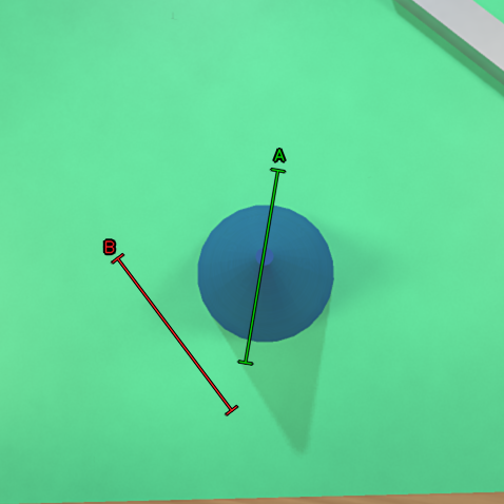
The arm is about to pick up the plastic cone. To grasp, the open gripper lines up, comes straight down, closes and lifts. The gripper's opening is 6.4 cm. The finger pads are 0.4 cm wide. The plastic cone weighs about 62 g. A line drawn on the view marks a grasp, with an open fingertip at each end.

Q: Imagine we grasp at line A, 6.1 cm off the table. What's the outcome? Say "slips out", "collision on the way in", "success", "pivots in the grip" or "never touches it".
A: success
